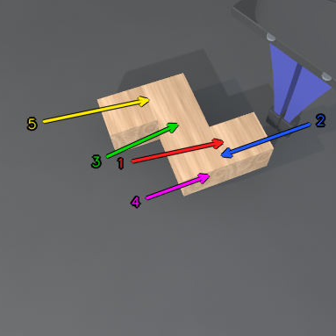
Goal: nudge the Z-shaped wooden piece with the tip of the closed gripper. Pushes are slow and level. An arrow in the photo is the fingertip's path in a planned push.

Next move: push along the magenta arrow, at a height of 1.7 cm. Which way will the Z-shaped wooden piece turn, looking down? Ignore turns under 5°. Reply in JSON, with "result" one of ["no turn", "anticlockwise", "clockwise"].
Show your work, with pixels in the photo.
The push goes from [147, 198] to [207, 176].
In the photo, it goes mostly right.
The center of mass is at [183, 133].
The push's line passes below the center of mass.
Pushing right, below the center of mass, turns it counterclockwise.
Answer: {"result": "anticlockwise"}
